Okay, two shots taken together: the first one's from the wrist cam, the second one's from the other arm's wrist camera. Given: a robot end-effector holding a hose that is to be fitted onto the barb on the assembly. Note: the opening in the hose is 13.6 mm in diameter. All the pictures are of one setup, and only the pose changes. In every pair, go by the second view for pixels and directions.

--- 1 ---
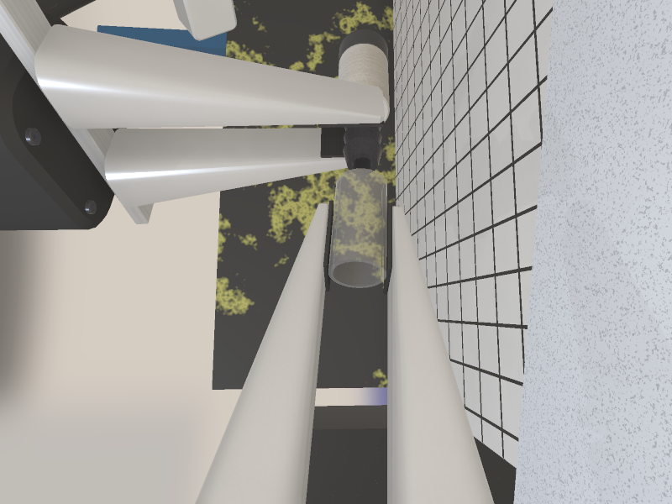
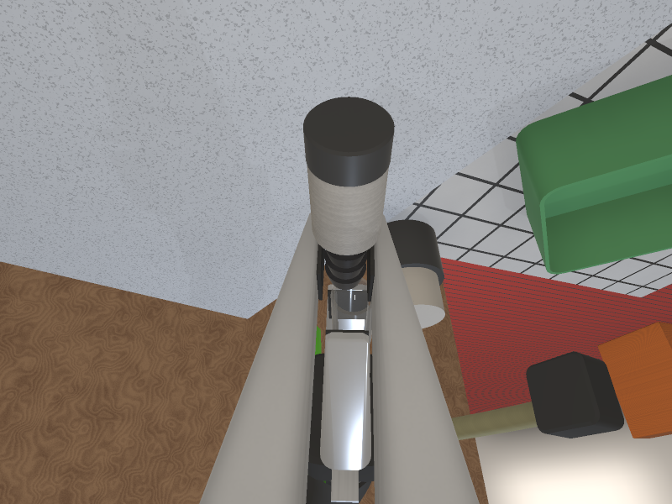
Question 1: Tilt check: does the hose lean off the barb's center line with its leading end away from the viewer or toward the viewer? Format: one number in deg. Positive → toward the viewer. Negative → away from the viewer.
-2
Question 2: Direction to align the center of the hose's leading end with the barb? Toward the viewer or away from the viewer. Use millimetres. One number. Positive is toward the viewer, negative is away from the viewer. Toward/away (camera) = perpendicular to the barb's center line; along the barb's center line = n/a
-0.2
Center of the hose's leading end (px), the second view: [353, 294]
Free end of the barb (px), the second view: [345, 276]
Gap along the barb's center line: 11.5 mm

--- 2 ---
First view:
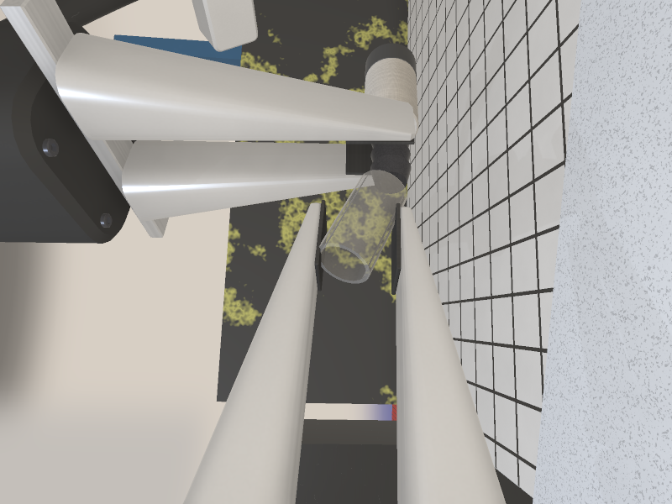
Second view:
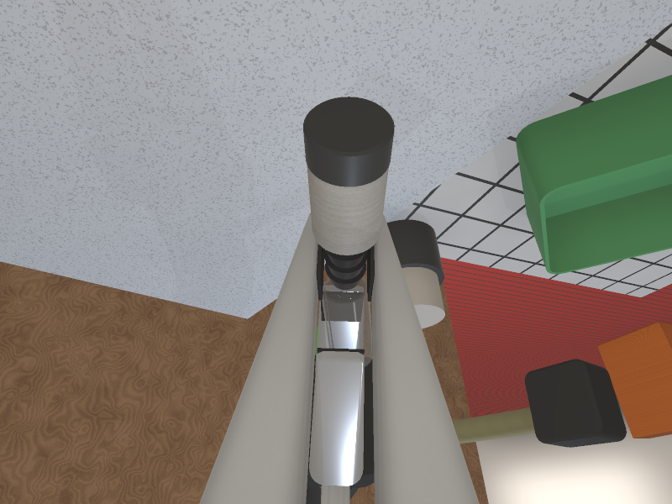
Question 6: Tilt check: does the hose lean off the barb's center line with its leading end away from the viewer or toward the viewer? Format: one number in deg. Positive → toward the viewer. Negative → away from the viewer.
-20
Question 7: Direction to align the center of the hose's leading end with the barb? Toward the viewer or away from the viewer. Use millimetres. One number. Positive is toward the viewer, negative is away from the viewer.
-2.4
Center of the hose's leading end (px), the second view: [344, 287]
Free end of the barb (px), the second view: [345, 276]
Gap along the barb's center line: 2.9 mm

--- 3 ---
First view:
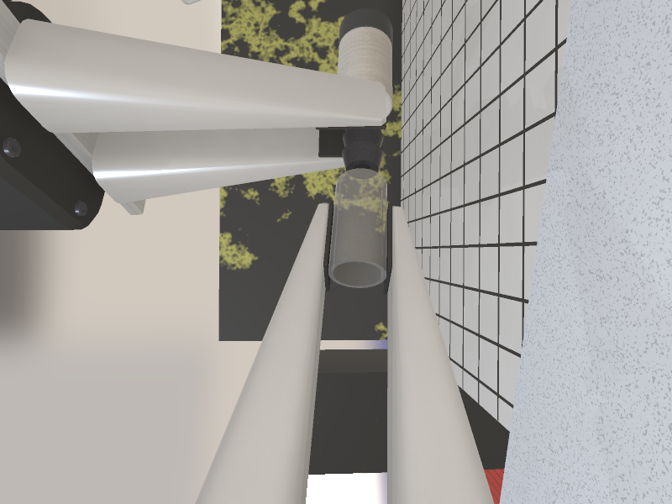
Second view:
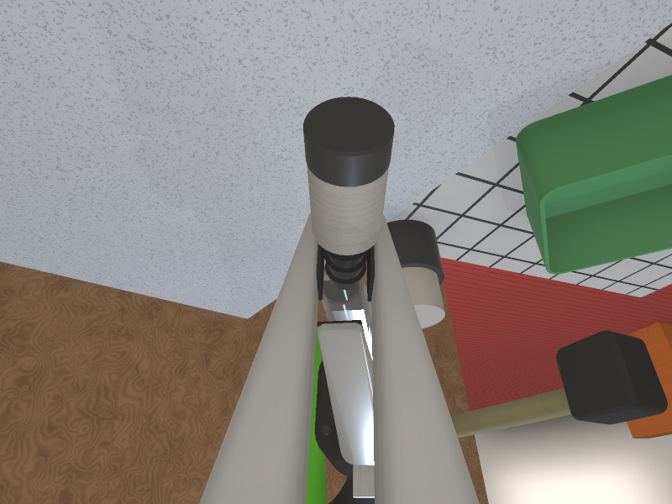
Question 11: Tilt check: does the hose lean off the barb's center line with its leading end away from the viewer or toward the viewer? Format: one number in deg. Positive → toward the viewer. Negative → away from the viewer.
-1
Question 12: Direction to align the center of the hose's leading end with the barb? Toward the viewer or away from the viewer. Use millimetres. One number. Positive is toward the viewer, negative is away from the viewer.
-0.1
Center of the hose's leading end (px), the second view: [340, 284]
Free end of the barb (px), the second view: [345, 276]
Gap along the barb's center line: 4.7 mm

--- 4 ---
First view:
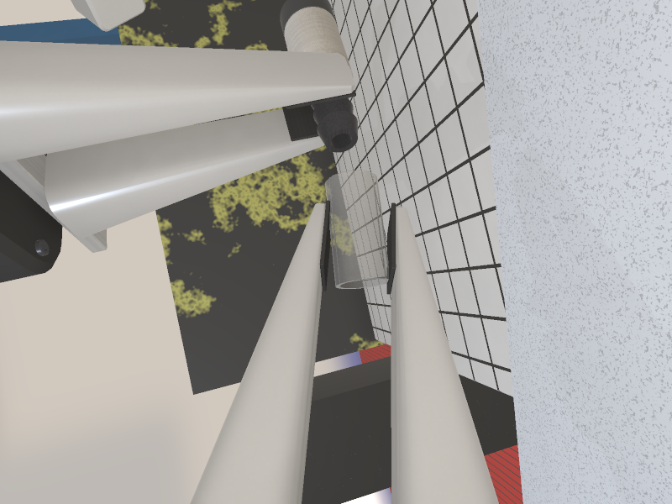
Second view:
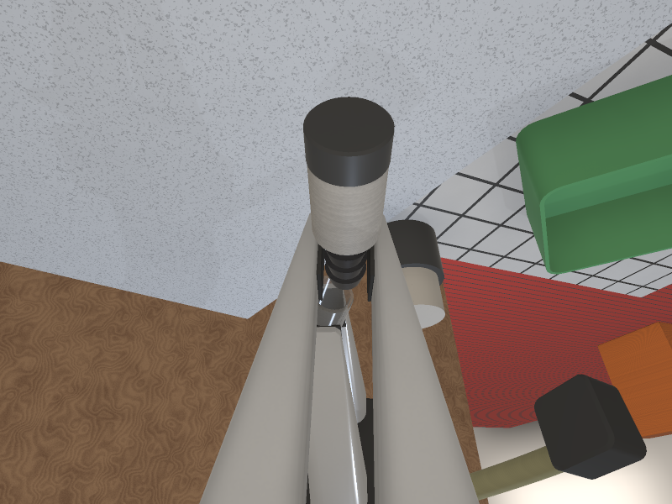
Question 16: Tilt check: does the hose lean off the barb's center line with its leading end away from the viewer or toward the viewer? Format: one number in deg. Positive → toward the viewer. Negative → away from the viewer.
-6
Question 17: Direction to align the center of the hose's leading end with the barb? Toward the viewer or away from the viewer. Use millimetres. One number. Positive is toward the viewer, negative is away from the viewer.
0.5
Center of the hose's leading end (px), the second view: [332, 293]
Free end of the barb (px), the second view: [345, 276]
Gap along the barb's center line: 12.0 mm
